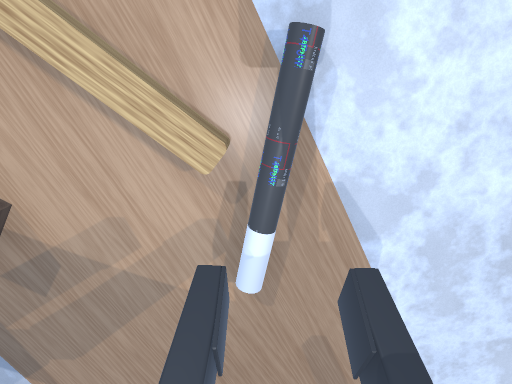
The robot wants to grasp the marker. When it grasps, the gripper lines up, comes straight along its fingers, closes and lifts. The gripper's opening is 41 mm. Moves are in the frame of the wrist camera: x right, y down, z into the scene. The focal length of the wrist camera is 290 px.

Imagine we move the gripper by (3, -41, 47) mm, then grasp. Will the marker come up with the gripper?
Yes

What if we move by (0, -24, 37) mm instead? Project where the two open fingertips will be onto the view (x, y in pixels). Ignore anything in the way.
(235, 209) and (320, 210)

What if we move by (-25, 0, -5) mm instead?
(151, 288) and (272, 290)

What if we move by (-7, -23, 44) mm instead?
(221, 211) and (302, 212)
